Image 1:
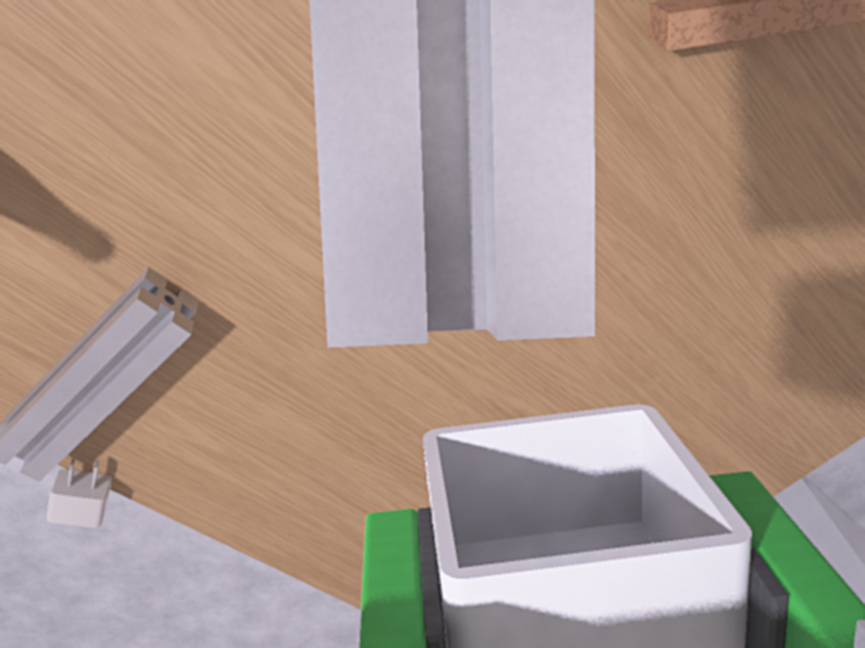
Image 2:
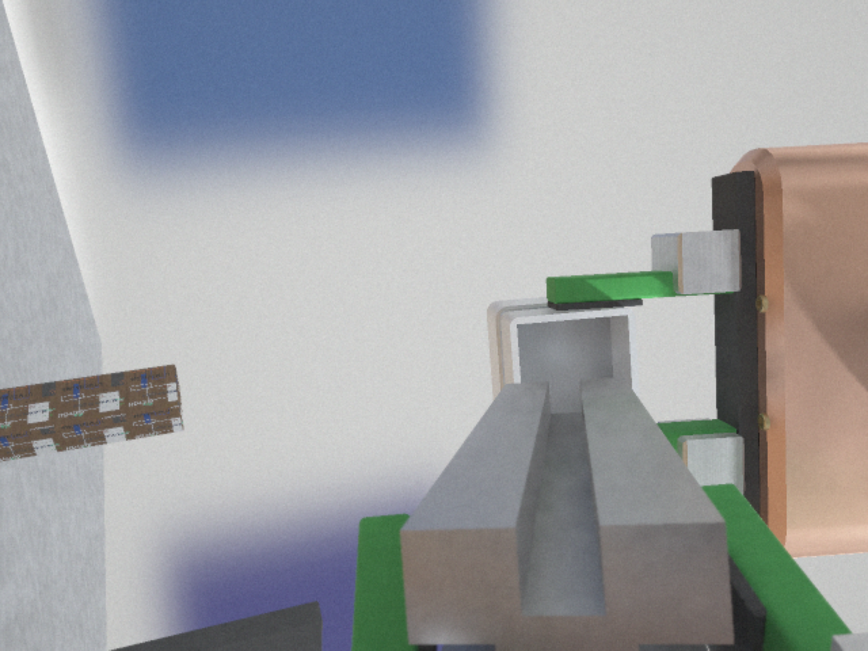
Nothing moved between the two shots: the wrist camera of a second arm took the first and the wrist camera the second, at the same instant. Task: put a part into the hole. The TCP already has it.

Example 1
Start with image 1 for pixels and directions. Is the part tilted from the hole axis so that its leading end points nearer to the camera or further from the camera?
nearer

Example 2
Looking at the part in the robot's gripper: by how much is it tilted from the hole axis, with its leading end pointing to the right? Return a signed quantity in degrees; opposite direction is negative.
-3

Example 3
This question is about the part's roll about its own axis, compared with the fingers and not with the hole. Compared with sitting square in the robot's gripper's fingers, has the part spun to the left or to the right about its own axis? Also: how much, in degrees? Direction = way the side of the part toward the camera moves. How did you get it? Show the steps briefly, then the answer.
Across its leading end, its midline runs from (336, 327) to (563, 318)
Square in the fingers, that would run from (335, 327) to (563, 318)
So it's rolled about 0°
Answer: 0°

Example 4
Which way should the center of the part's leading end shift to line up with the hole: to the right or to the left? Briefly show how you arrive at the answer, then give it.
Leading end at (450, 323), hole at (564, 477)
Gap along the axis ≈ 20.6 mm
Pushed straight in, it lands at (463, 460)
Its miss has a component of 99.2 px to the left
Scale that way ≈ 7.38 px/mm
Offset = 99.2 / 7.38 = 13.4 mm
Answer: right

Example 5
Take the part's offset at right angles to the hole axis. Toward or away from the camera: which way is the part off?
Away from the camera
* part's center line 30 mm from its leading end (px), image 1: (444, 87)
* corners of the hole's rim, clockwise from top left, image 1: (435, 435), (642, 409), (734, 533), (458, 568)
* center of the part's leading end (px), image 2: (568, 438)
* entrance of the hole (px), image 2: (576, 375)
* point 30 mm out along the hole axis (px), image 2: (603, 394)
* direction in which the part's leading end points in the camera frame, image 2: [0.17, -0.04, 0.98]
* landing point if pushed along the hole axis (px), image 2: (552, 420)

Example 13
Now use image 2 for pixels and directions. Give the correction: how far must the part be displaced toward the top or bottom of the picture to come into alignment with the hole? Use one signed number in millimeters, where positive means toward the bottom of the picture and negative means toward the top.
-13.1 mm
